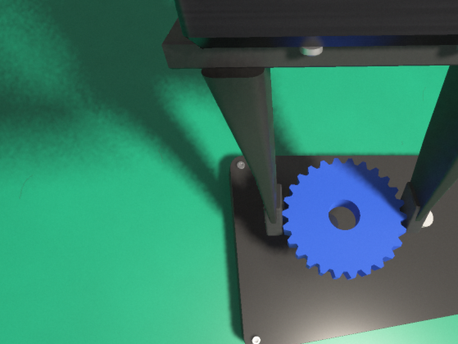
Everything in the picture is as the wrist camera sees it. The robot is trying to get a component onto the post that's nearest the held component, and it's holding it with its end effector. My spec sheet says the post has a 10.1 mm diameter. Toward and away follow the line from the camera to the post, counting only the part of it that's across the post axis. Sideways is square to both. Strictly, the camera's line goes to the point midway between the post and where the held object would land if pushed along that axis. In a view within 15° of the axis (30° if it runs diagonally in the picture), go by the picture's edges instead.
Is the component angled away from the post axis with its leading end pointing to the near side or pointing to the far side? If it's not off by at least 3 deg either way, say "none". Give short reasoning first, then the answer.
Leading end at (340, 220)
10 mm back along its center line: (344, 214)
If it were straight, that would be at (350, 216)
The difference has a component of 4.7 px to the near side
At about 2.17 px/mm, that's 4.7 / 2.17 = 2.2 mm
Its rear end leans asin(2.2 / 10) = 13° that way, so its leading end points to the far side
Answer: far side
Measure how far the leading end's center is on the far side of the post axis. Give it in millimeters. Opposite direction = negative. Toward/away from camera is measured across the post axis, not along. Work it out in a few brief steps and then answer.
Leading end at (340, 220), post at (328, 223)
Gap along the axis ≈ 10.3 mm
Pushed straight on, it lands at (331, 224)
Its miss has a component of 2.7 px to the far side
Scale that way ≈ 1.93 px/mm
Offset = 2.7 / 1.93 = 1.4 mm
Answer: 1.4
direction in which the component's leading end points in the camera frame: [0.00, 0.27, 0.96]
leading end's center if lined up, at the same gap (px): (337, 219)
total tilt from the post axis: 16 deg
